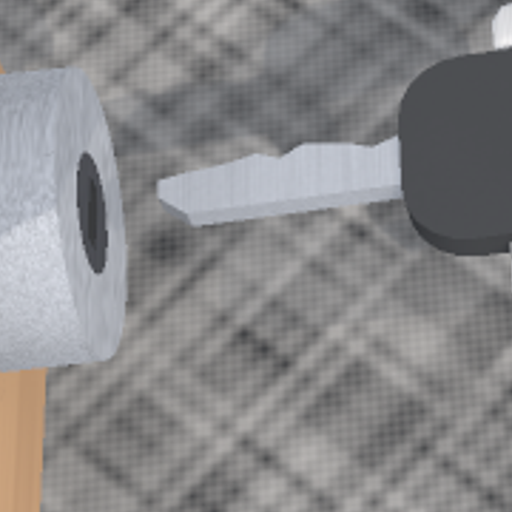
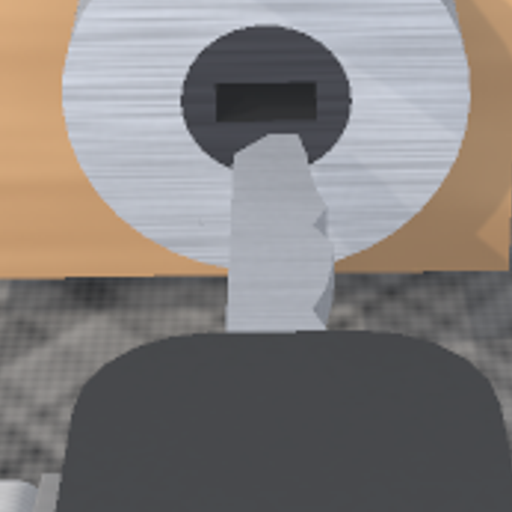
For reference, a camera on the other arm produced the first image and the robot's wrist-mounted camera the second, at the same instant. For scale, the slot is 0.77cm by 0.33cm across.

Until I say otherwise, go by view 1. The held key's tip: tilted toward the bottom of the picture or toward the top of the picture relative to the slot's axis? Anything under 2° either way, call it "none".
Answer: none

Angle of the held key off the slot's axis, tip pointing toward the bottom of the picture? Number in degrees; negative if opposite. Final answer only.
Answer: 1

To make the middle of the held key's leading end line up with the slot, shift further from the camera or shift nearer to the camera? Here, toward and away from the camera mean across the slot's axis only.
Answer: Nearer

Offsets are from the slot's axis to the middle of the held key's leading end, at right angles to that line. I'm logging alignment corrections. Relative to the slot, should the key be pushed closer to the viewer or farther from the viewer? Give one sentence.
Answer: It should be pushed closer to the viewer.

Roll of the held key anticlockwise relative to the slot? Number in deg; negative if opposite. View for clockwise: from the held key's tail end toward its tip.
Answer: 0

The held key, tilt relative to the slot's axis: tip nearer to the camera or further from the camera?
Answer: Further
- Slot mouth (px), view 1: (92, 213)
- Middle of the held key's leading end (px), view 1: (161, 195)
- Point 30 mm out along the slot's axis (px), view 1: (377, 181)
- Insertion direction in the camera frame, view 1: [-0.99, 0.11, -0.08]
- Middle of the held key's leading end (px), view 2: (283, 150)
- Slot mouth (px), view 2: (266, 102)
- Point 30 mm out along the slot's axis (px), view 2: (264, 342)
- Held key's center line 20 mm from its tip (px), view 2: (285, 303)
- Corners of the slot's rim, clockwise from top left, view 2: (215, 83), (316, 81), (316, 120), (216, 121)
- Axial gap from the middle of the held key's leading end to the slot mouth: 7 mm
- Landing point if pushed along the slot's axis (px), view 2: (282, 102)
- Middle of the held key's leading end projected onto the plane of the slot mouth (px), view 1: (92, 203)

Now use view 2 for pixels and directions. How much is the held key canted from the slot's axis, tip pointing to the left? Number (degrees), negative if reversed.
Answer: 0
